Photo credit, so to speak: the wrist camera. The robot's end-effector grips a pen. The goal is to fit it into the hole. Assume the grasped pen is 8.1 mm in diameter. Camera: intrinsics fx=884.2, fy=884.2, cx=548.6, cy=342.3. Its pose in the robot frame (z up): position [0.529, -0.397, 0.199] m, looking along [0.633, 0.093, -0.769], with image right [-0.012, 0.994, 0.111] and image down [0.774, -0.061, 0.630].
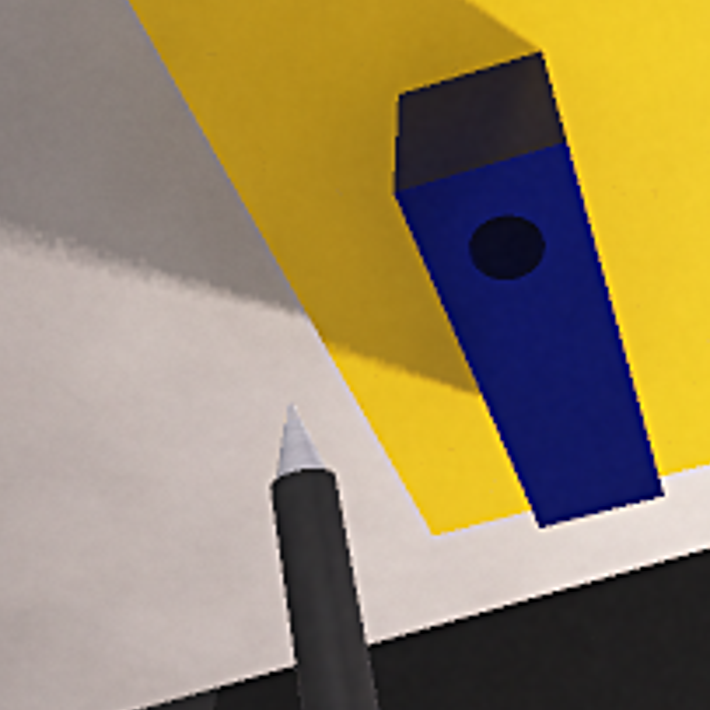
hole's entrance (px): (507, 248)
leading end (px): (290, 405)
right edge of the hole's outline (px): (544, 250)
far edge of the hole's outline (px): (503, 279)
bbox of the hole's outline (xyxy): [468, 215, 544, 279]
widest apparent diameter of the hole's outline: 76 px
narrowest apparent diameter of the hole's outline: 64 px
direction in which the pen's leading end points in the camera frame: [-0.28, -0.83, 0.48]
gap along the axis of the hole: 13 mm
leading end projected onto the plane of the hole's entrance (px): (300, 344)

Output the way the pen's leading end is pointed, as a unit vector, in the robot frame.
[-0.34, -0.19, -0.92]

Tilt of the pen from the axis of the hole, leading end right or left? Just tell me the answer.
left

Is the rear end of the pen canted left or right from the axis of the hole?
right

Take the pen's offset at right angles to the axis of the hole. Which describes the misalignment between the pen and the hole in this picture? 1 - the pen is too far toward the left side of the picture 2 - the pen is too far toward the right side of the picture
1

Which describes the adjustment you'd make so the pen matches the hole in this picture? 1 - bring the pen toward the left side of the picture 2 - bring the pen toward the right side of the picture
2

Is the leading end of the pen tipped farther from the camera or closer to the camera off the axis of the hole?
closer

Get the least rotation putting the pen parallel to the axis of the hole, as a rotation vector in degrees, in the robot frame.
[11, -20, 0]

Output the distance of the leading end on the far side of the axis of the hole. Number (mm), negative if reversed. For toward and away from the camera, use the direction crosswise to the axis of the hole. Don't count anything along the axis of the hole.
+18

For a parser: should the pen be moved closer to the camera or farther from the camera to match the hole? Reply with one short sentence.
It should be moved closer to the camera.

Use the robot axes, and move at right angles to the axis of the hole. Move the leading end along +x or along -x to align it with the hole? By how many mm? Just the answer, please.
15 mm -x
